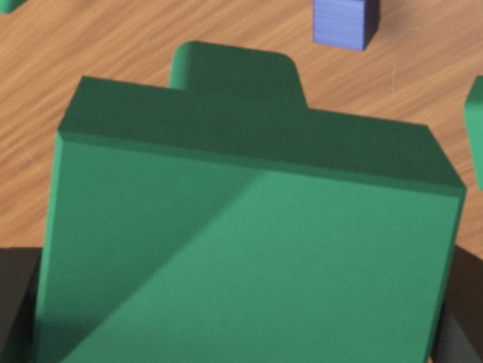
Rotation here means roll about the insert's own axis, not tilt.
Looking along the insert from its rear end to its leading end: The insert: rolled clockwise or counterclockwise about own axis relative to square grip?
Clockwise
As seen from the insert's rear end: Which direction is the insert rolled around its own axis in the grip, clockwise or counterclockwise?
Clockwise
